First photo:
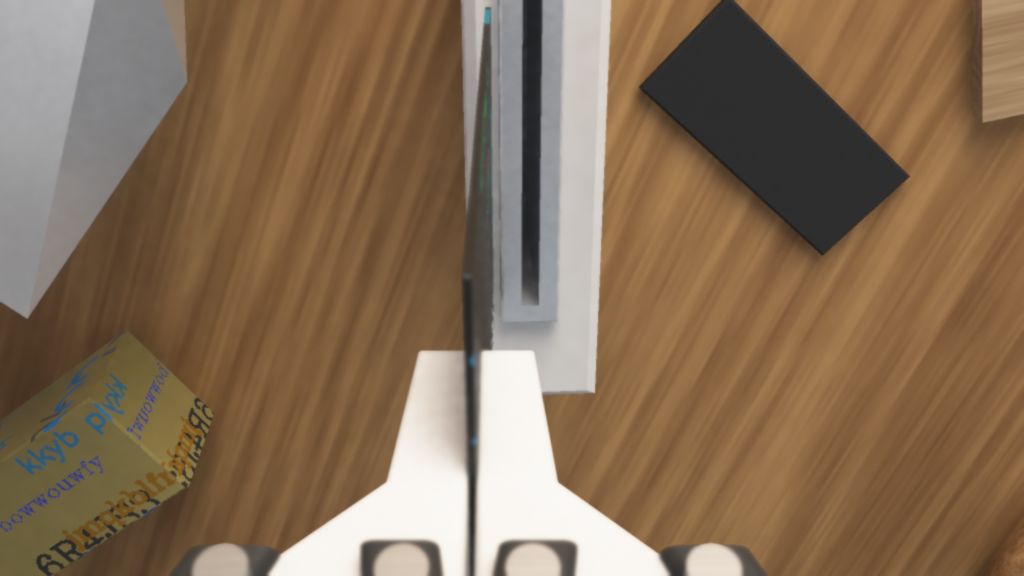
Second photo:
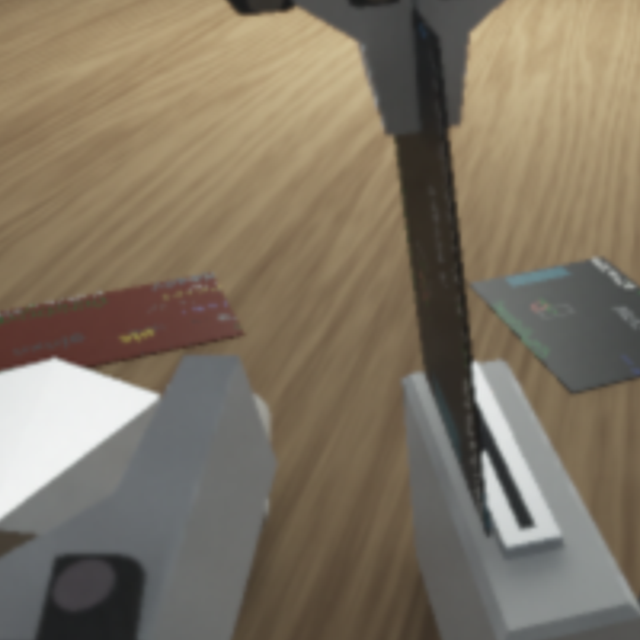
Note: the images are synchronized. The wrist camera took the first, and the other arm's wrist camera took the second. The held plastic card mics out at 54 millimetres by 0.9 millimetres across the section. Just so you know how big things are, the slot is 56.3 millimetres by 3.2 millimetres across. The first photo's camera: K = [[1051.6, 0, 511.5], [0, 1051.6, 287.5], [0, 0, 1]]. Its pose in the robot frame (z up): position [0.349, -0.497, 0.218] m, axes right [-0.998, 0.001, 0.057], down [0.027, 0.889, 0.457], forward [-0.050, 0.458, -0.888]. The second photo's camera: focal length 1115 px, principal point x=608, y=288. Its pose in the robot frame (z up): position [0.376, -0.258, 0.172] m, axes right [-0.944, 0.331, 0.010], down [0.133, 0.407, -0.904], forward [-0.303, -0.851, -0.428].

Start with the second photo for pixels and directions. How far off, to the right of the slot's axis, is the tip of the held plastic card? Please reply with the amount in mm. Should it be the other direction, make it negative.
-6.6

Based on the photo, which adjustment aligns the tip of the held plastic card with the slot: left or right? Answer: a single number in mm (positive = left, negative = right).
-6.6

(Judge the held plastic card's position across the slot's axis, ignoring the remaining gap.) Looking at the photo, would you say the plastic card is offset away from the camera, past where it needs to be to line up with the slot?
No

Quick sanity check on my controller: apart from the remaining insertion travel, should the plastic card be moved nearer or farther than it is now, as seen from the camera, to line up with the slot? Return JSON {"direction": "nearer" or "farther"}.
{"direction": "farther"}

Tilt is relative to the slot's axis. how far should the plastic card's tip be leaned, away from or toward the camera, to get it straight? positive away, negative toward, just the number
-3°

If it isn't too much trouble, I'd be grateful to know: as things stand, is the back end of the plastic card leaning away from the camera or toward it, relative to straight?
Toward

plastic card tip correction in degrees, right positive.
-3

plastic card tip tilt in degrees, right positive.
3
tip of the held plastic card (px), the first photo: x=489, y=169
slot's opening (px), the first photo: x=531, y=157
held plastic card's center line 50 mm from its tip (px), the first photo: x=482, y=326
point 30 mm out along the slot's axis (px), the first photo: x=546, y=230
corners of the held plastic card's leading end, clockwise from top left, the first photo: x=485, y=15, x=490, y=15, x=493, y=301, x=488, y=301
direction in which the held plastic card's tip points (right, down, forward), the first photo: [0.00, -0.49, 0.87]
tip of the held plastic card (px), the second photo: x=454, y=448
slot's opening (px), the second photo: x=489, y=443
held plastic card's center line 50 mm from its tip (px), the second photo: x=425, y=207
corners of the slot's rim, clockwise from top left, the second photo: x=450, y=375, x=464, y=372, x=537, y=527, x=519, y=531
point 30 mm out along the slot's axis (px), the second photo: x=483, y=303
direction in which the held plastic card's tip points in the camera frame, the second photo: [0.03, 0.88, 0.48]
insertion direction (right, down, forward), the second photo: [-0.01, 0.90, 0.43]
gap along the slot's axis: 1.2 mm
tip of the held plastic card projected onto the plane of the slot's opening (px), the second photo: x=454, y=453
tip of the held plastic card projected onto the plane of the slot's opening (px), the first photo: x=489, y=166
